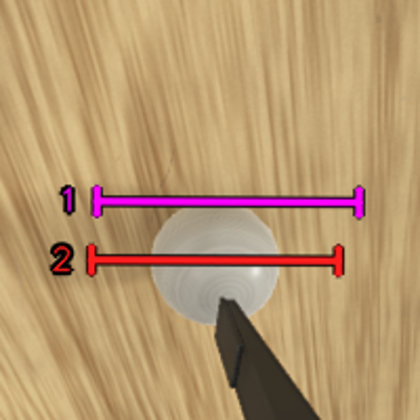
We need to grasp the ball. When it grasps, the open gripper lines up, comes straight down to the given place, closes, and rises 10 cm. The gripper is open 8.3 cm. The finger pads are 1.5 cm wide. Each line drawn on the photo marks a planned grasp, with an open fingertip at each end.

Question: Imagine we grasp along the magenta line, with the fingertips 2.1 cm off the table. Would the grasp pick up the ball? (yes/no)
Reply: no
